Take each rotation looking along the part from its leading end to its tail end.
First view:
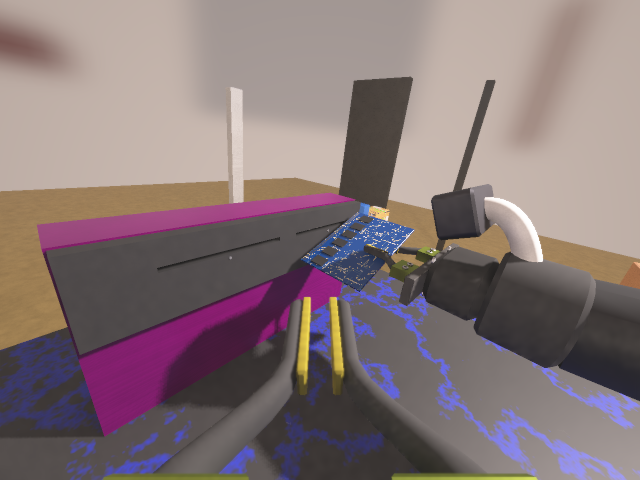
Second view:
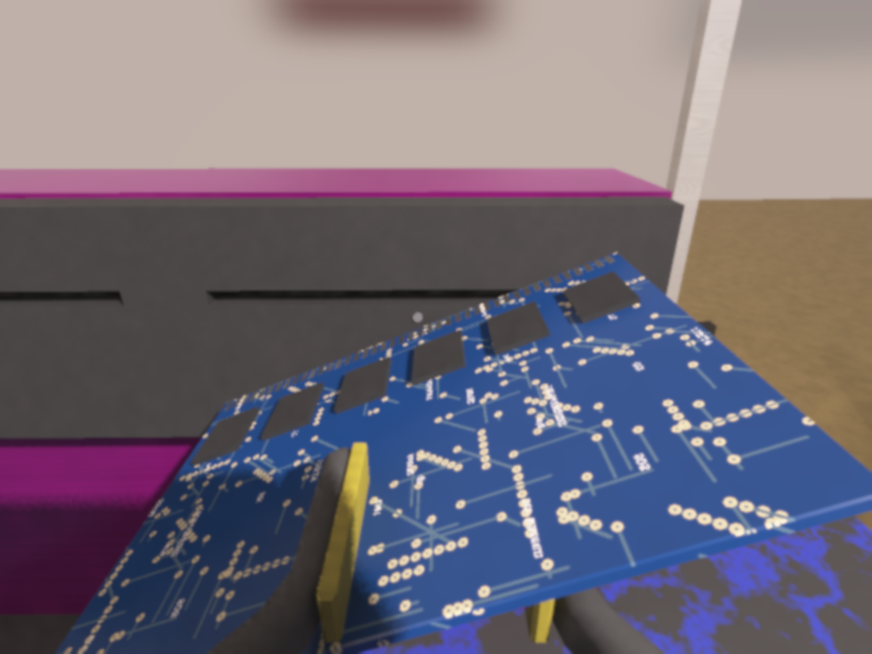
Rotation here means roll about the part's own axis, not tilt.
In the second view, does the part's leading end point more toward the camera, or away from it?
Away
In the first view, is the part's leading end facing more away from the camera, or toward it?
Away
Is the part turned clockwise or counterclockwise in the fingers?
Clockwise
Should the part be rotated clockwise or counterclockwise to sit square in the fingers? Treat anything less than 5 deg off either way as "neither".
Counterclockwise
